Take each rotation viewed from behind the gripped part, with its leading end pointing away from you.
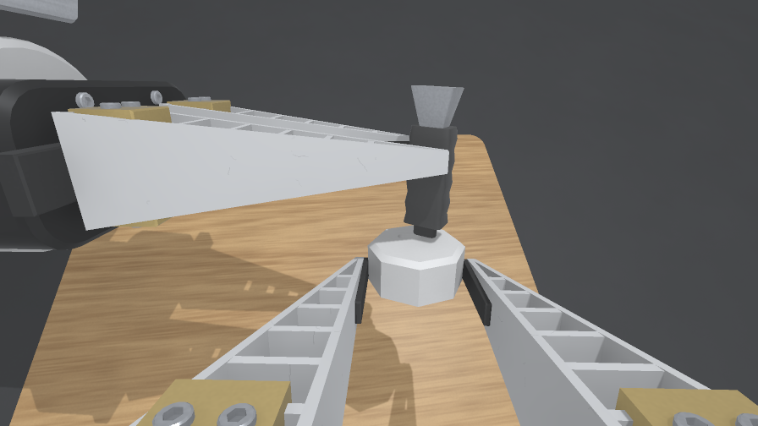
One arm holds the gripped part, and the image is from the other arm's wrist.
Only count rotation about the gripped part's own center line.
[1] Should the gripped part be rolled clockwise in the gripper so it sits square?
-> No
